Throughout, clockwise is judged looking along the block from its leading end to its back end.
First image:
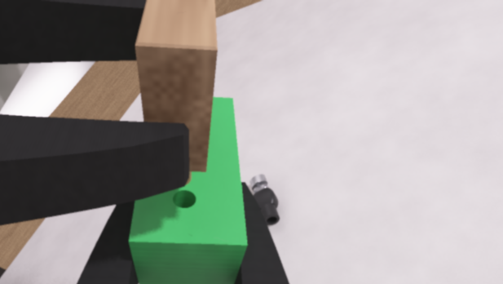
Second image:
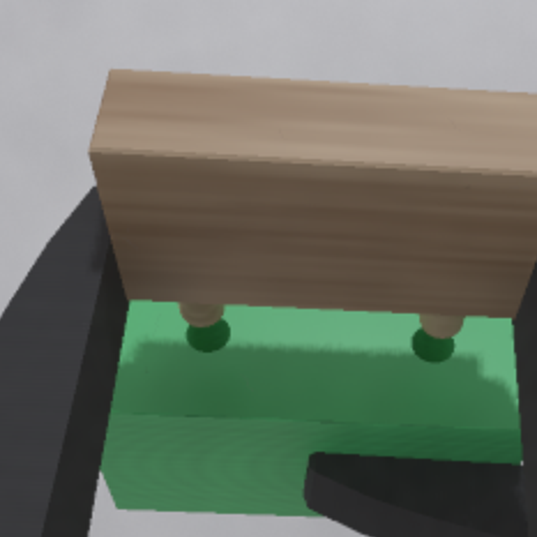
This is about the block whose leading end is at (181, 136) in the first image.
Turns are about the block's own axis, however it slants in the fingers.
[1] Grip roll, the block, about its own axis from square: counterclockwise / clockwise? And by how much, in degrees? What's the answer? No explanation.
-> 0 degrees
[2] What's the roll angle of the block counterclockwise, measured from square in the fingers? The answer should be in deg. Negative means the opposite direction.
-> 0
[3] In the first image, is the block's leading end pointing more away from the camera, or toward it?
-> Away
